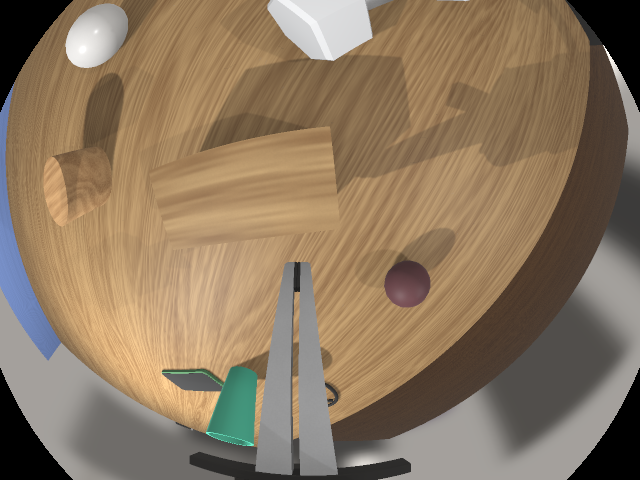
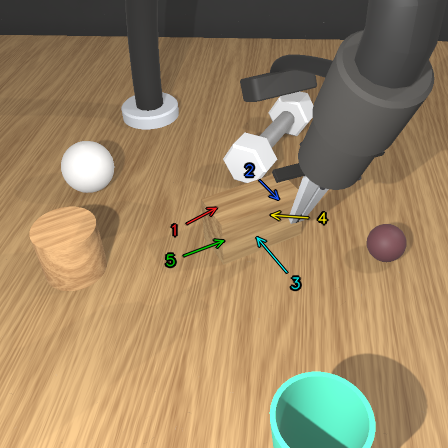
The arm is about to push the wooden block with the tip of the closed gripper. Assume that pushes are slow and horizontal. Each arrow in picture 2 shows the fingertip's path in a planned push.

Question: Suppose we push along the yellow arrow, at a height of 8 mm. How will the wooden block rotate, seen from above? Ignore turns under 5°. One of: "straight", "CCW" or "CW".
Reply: CCW
